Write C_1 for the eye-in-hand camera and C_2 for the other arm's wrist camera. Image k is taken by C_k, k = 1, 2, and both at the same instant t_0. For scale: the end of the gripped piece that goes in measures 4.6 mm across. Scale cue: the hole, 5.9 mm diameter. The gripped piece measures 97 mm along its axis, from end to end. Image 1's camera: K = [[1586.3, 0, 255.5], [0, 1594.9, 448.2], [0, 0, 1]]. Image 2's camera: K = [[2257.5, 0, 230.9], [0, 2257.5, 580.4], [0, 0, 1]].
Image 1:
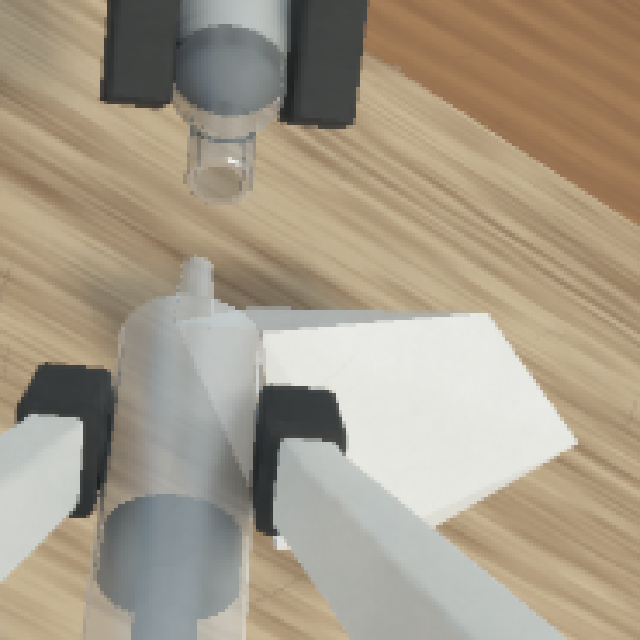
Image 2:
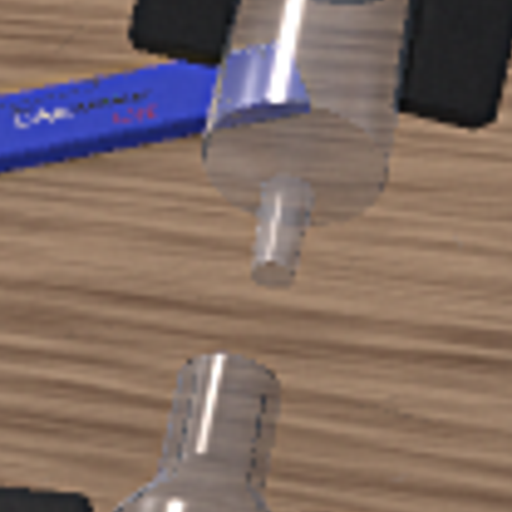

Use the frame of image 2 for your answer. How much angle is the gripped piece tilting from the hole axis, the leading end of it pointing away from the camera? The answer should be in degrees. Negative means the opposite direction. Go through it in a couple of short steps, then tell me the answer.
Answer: Leading end at (272, 275)
20 mm back along its center line: (306, 99)
If it were straight, that would be at (305, 105)
The difference has a component of 6.0 px towards the camera
At about 7.95 px/mm, that's 6.0 / 7.95 = 0.8 mm
Its back end leans asin(0.8 / 20) = 2° that way, so its leading end points away from the camera
So: 2
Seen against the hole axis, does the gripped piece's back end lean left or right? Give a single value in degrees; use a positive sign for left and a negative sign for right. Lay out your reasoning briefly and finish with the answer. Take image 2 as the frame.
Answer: Leading end at (272, 275)
20 mm back along its center line: (306, 99)
If it were straight, that would be at (305, 105)
The difference has a component of 0.6 px right
At about 11.19 px/mm, that's 0.6 / 11.19 = 0.1 mm
Its back end leans asin(0.1 / 20) = 0° that way
So: 0
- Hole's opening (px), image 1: (219, 183)
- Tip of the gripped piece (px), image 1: (197, 267)
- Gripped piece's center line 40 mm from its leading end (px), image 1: (172, 543)
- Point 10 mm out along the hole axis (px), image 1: (214, 243)
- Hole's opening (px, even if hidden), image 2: (230, 382)
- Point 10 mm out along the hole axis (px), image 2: (249, 288)
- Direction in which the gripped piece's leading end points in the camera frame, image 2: [-0.16, 0.85, -0.50]
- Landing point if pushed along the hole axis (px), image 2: (249, 396)
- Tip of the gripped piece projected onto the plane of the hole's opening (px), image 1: (204, 189)
